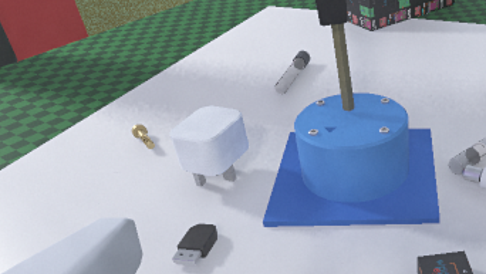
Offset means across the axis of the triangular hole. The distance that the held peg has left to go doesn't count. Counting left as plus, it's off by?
-13 mm

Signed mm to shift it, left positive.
13 mm

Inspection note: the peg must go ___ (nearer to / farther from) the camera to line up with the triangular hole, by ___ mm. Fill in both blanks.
Nearer to, 19 mm

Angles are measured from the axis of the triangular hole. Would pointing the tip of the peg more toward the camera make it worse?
Yes

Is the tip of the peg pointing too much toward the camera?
Yes

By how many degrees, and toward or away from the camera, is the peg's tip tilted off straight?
14 degrees, toward the camera.

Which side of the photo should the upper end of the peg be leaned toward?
The right.

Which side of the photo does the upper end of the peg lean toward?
The left.

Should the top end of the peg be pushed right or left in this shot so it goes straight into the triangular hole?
Right.
